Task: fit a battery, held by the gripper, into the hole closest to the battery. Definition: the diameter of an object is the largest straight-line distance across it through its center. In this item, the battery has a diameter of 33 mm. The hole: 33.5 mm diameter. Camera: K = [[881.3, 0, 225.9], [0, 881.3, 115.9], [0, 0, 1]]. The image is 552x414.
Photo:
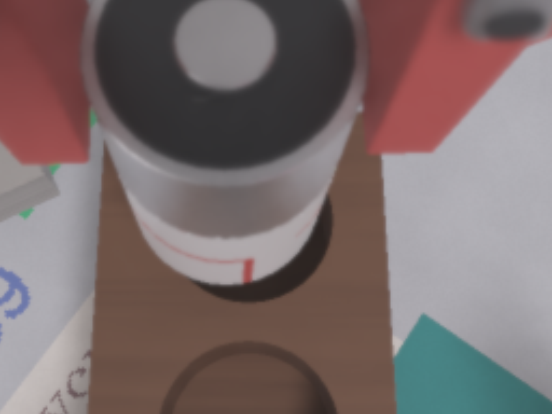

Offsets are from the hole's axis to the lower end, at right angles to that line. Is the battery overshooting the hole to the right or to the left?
left
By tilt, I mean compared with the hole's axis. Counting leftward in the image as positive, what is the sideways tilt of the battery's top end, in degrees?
-2°
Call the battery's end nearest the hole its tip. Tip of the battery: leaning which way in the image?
Left
